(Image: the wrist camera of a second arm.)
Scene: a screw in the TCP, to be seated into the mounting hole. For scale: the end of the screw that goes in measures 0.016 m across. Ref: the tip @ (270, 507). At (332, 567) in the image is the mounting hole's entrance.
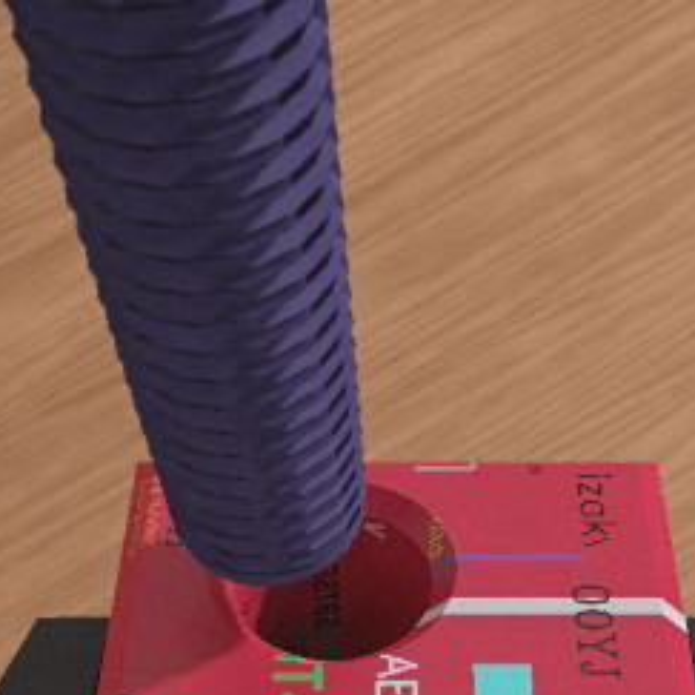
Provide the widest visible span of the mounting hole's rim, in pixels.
202

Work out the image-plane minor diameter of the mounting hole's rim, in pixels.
149

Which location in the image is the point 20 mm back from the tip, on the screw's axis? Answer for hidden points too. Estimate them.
(237, 342)

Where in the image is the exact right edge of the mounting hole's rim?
(432, 559)

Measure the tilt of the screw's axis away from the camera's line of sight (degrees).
34

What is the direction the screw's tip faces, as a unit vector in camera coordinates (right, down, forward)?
[0.02, 0.43, 0.90]

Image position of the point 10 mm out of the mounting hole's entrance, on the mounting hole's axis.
(327, 481)

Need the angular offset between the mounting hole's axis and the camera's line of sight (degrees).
43

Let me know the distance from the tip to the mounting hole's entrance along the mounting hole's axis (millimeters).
7.0

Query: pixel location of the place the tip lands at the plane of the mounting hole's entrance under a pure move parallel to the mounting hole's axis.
(276, 566)

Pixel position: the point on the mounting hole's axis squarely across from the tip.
(329, 508)

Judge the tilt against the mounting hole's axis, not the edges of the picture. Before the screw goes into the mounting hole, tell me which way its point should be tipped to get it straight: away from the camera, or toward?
Toward

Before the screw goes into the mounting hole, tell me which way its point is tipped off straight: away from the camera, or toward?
Away

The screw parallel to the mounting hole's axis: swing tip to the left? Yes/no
yes

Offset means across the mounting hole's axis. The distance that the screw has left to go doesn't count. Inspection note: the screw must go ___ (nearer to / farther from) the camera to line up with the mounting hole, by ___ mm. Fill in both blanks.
Nearer to, 0.6 mm

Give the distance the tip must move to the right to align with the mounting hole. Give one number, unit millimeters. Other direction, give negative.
4.7

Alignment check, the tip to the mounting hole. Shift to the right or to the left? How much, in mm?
4.7 mm right
